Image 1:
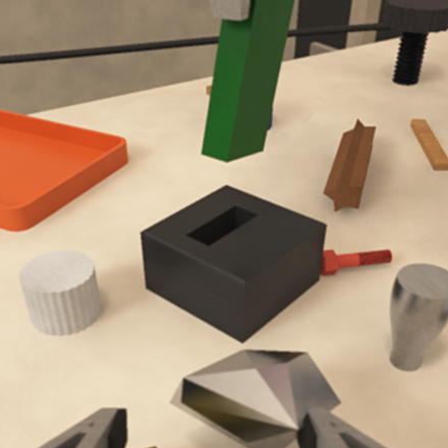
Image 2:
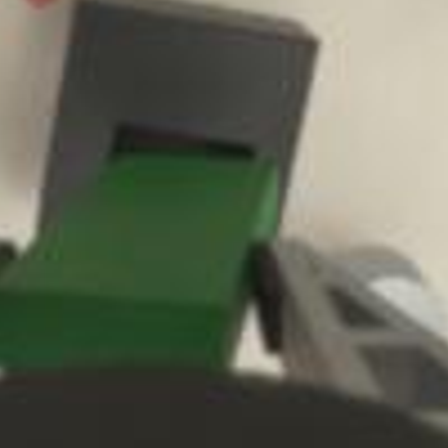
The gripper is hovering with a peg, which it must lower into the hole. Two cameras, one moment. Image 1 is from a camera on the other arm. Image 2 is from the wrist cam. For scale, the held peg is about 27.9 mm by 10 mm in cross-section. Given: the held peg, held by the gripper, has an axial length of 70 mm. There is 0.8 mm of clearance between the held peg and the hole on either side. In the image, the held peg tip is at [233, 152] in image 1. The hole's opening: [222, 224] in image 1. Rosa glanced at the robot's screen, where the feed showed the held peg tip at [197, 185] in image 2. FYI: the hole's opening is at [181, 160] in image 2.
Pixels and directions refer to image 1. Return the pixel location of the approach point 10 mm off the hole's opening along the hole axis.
[223, 201]
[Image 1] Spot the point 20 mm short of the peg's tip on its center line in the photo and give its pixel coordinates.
[244, 92]
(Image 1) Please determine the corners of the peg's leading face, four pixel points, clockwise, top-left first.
[200, 154], [239, 144], [263, 151], [227, 162]
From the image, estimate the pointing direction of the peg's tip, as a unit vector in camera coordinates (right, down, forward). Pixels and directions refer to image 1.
[-0.16, 0.86, 0.48]
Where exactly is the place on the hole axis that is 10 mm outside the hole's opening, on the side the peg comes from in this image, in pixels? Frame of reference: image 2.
[184, 175]
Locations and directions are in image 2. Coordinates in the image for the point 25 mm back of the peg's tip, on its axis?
[173, 225]
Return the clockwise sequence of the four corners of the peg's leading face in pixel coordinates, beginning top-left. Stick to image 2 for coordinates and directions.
[121, 153], [277, 161], [276, 217], [120, 207]
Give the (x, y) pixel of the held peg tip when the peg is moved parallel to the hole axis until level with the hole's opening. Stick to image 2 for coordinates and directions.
[185, 139]
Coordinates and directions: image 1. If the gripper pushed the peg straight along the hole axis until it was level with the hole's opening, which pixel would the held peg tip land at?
[232, 229]
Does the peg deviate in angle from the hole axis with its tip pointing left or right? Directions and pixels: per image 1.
Left
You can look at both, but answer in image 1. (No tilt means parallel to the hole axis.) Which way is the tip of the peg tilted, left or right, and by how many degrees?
Left, 9 degrees
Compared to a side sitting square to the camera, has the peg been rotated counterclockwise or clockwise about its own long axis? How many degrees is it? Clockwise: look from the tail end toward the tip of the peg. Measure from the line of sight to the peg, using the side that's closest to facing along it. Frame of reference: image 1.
25° clockwise
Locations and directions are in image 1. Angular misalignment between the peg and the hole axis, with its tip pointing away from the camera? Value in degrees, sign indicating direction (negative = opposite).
-10
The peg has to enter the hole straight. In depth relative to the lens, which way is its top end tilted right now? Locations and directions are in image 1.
Away from the lens
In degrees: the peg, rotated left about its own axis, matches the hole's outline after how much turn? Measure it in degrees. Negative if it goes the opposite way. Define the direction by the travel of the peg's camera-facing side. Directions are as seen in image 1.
10
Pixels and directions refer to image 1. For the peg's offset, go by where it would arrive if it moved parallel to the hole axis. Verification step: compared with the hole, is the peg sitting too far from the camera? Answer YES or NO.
NO
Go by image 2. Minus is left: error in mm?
2 mm
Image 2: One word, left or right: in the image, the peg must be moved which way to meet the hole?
left
